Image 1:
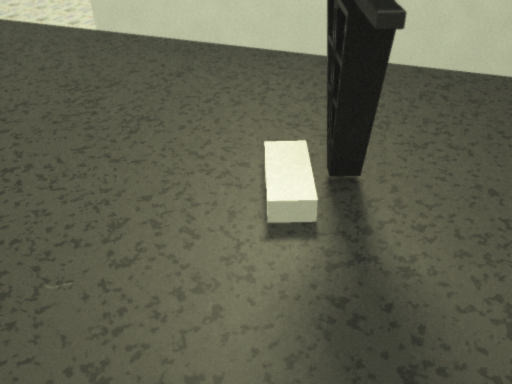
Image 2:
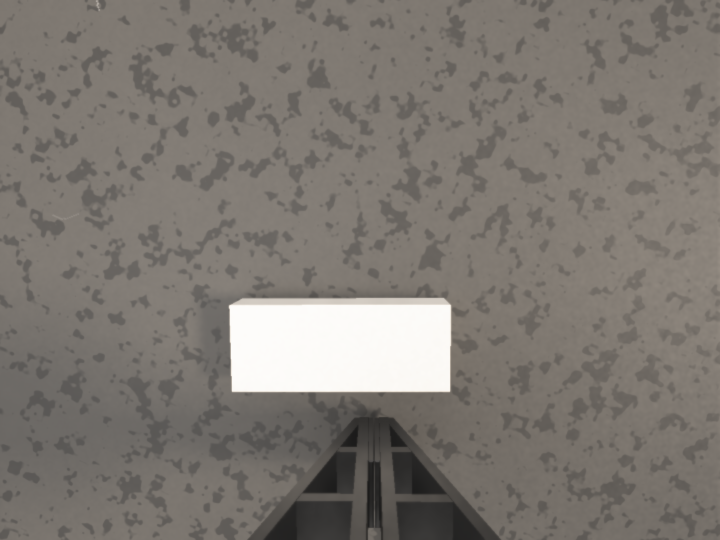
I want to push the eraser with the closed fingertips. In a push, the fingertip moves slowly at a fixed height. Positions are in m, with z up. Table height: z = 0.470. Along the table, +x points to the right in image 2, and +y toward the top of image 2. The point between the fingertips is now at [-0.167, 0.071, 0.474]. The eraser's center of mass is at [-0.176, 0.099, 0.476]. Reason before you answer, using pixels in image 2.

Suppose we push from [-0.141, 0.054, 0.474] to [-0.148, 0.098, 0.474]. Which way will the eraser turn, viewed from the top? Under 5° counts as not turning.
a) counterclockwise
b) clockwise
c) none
Center of mass: [341, 343]
Path: [470, 505] to [448, 346]
Looking along the push, its line passes 0.028 m right of the center of mass.
Pushing on the right turns it counterclockwise.
Answer: a
